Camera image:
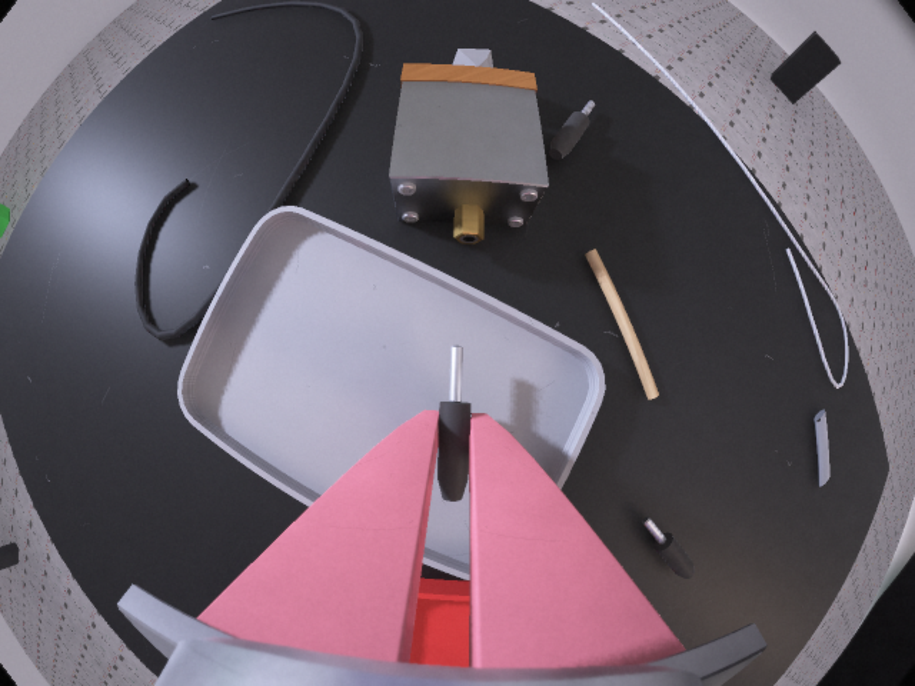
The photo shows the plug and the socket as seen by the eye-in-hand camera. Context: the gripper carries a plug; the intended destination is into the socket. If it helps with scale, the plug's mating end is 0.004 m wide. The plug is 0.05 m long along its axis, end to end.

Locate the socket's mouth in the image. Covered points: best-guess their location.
[469, 239]
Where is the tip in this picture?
[457, 345]
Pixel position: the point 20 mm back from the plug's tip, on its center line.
[455, 409]
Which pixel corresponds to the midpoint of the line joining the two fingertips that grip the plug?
[454, 425]
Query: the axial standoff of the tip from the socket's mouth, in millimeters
38.6
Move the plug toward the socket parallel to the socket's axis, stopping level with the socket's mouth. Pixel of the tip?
[458, 233]
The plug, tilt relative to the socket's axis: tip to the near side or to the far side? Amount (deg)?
1° to the near side
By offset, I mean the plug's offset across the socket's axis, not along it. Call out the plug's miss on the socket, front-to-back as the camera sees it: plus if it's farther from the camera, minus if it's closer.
-4.4 mm
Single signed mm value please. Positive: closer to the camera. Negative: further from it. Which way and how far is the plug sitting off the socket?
4.4
